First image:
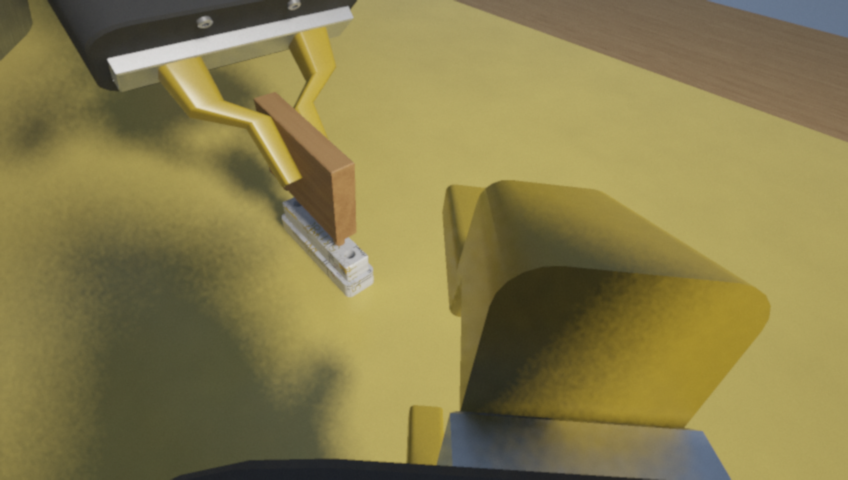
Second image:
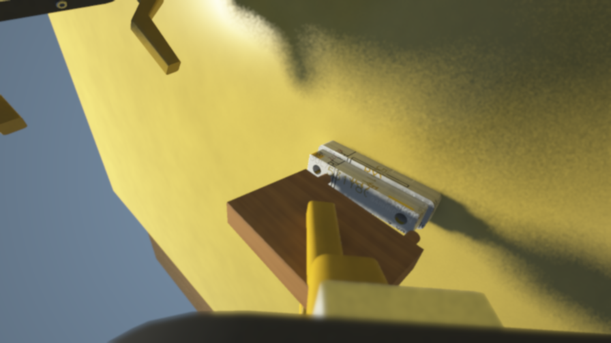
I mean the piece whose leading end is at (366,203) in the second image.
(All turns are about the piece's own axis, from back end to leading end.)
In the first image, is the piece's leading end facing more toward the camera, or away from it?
Away
